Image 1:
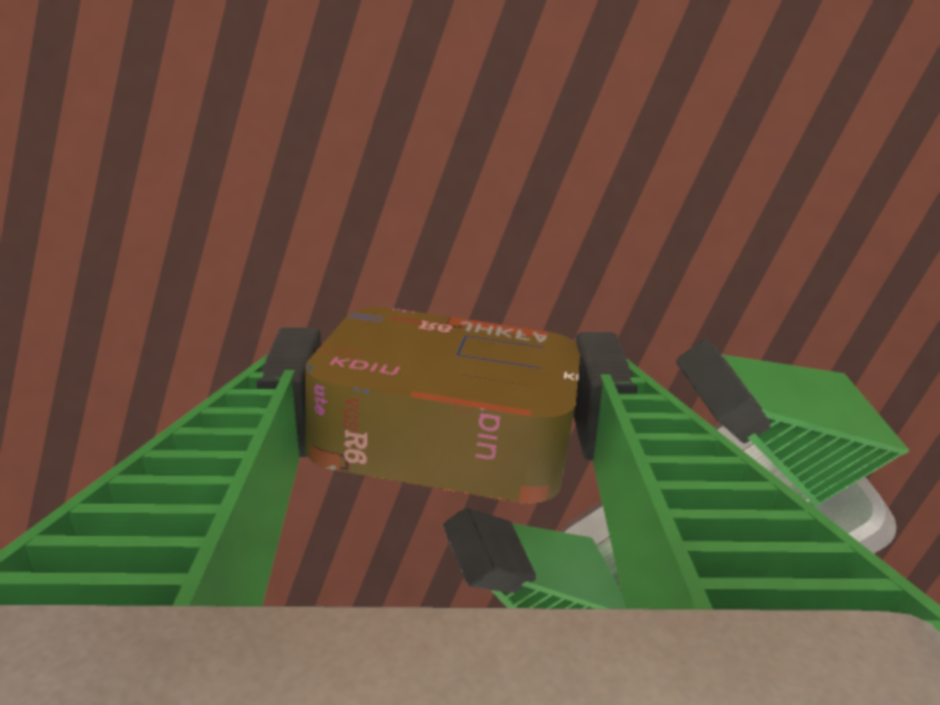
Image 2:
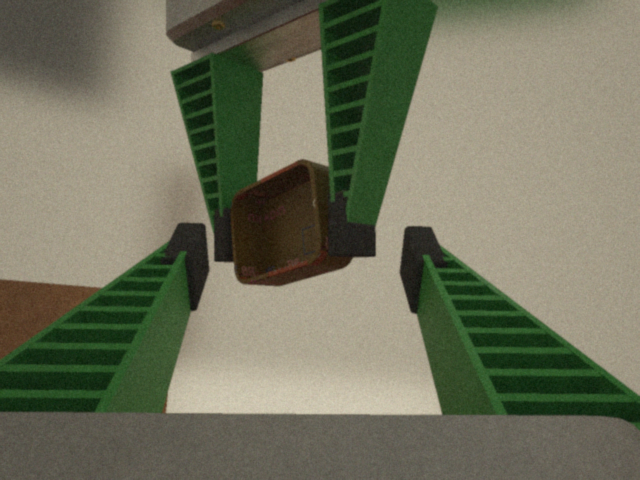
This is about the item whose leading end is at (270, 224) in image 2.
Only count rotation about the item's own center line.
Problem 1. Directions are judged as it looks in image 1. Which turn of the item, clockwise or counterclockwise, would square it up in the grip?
counterclockwise
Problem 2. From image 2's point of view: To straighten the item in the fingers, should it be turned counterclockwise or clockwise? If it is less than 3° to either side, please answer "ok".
clockwise
